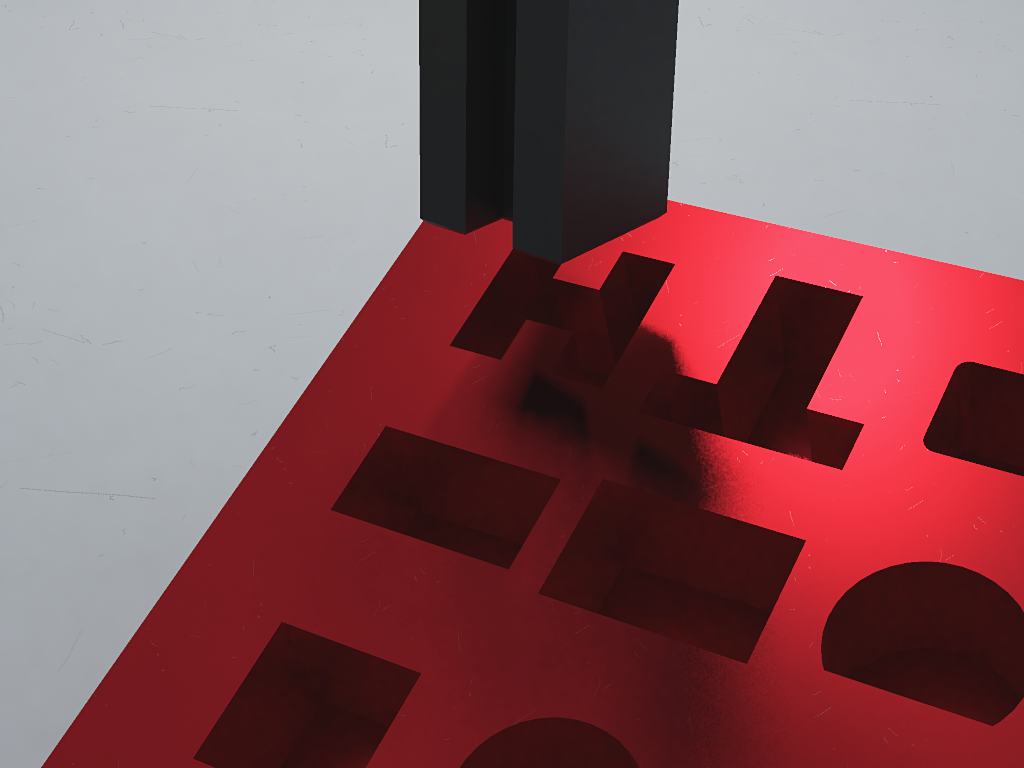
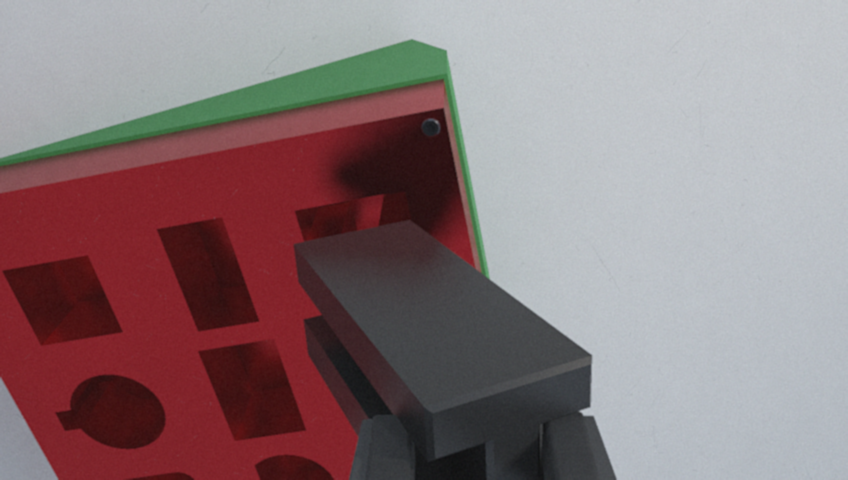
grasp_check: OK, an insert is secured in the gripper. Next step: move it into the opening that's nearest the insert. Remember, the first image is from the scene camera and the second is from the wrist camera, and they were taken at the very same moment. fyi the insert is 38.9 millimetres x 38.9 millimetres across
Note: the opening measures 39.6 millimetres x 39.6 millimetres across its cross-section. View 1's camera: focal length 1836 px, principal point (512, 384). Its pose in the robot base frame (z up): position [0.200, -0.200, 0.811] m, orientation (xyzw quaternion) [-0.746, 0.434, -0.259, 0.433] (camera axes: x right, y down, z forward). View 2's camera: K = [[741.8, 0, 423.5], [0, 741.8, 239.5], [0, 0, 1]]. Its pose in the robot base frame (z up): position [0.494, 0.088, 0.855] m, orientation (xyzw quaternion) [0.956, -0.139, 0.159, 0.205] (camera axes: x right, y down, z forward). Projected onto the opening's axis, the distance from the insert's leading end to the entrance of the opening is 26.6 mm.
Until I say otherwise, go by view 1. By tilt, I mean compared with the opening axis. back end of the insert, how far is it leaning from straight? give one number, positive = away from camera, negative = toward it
+22.1°
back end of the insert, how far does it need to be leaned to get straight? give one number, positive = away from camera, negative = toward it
-22.1°
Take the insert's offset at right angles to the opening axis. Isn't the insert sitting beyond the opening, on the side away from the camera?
Yes
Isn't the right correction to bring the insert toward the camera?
Yes
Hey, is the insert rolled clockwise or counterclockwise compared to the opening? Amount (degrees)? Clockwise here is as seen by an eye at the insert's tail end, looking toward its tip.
clockwise, 9.2 degrees
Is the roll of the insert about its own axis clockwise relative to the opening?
yes
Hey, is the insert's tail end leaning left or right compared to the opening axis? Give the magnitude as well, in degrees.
right, 13.9 degrees
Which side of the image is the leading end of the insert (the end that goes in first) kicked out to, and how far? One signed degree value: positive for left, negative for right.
13.9°
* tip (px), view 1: (544, 220)
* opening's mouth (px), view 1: (562, 304)
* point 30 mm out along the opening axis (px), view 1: (541, 213)
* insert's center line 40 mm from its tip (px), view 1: (548, 43)
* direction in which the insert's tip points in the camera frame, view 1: [-0.02, 0.90, 0.44]
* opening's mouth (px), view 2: (362, 250)
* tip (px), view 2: (357, 286)
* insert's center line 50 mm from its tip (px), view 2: (418, 353)
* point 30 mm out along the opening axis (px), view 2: (353, 293)
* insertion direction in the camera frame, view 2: [0.02, -0.45, 0.89]
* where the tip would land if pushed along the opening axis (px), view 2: (365, 248)
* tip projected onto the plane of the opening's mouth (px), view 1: (563, 300)
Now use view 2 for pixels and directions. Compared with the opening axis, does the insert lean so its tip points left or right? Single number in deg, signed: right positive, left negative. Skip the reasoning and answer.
-23.0
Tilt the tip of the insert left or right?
Right
